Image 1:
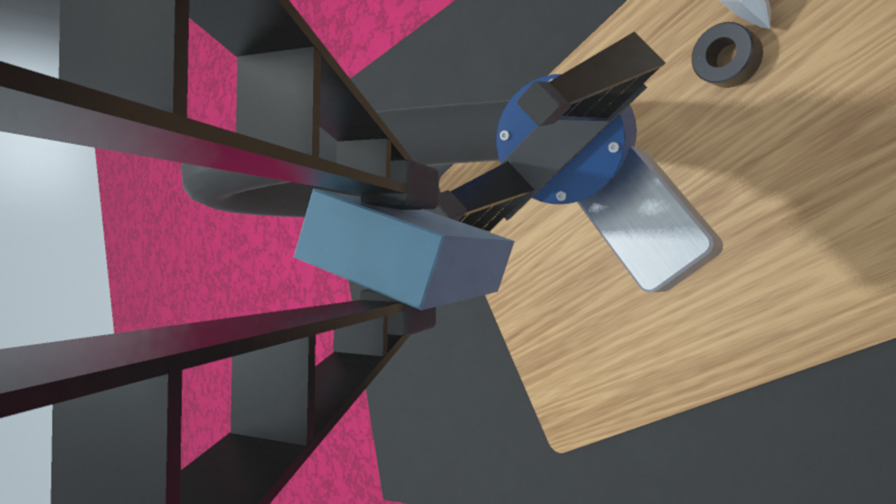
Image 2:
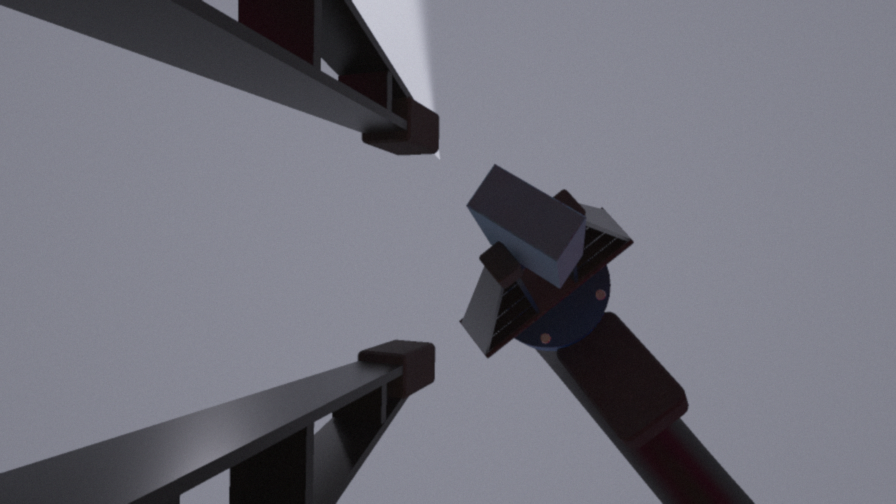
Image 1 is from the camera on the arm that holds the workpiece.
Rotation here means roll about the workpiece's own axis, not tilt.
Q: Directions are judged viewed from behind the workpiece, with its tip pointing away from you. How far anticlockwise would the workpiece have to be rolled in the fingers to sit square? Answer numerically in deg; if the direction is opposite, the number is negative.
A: 18
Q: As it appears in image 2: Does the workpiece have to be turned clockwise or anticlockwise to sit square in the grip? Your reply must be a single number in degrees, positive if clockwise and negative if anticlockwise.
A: 18
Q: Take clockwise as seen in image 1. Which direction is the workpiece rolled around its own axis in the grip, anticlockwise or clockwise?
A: clockwise
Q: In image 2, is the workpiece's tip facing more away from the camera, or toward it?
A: toward
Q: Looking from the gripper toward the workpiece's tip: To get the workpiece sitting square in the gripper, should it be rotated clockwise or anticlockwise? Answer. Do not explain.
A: anticlockwise
